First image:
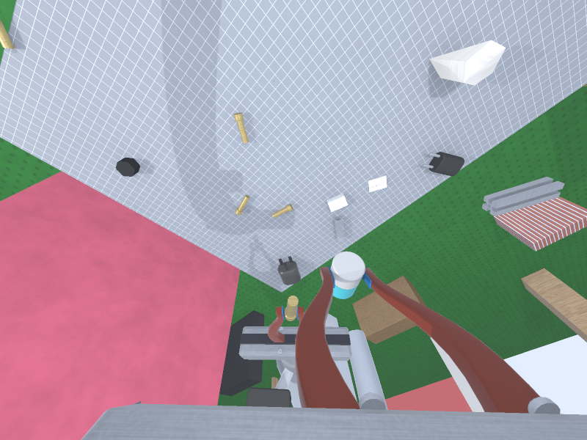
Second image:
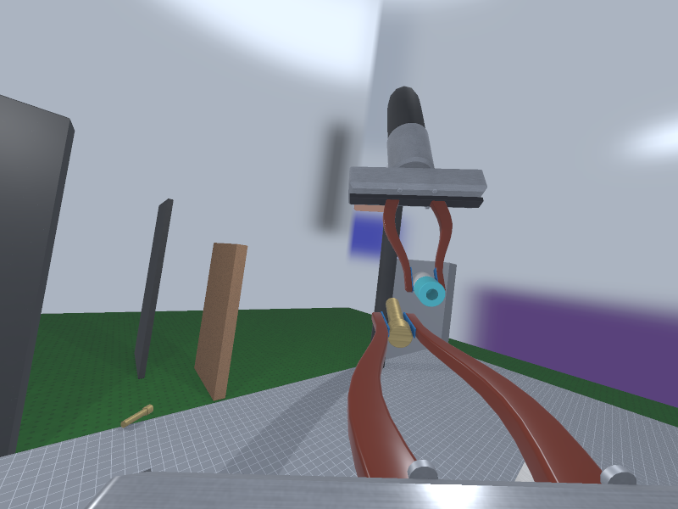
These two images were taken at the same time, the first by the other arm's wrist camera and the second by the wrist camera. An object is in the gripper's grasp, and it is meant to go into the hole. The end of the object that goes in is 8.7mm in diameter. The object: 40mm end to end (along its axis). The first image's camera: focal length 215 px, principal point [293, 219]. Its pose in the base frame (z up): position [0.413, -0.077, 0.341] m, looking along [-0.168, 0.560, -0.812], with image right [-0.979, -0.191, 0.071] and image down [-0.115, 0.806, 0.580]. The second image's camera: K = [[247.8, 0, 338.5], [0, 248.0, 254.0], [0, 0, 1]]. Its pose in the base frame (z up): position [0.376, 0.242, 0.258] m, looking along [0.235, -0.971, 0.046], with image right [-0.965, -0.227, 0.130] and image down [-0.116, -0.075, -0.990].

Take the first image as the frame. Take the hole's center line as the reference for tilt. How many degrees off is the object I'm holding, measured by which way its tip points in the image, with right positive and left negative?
4.1°

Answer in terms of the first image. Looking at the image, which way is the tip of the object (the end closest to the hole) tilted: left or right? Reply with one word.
right

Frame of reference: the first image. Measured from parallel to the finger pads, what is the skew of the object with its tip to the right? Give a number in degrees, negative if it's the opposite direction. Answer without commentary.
6.3

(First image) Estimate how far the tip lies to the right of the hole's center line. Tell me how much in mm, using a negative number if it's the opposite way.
-33

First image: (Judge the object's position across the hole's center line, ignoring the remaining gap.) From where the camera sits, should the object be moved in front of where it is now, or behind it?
behind

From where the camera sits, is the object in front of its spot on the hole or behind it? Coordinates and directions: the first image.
in front
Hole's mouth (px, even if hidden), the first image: [340, 285]
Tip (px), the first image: [293, 300]
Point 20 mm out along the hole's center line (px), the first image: [336, 296]
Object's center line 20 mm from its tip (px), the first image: [291, 308]
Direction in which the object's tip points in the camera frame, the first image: [0.06, -0.62, -0.78]
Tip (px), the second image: [392, 303]
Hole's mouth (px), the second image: [432, 294]
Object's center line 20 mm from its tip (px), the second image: [395, 318]
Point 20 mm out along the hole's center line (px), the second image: [441, 304]
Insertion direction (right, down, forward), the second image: [0.05, -0.18, 0.98]
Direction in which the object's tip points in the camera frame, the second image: [0.11, -0.22, 0.97]
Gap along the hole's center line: 27 mm
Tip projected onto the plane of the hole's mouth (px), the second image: [386, 290]
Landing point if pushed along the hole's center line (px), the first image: [292, 286]

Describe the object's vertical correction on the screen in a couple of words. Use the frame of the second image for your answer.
Move it down

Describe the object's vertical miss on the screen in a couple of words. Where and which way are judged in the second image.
Too far up
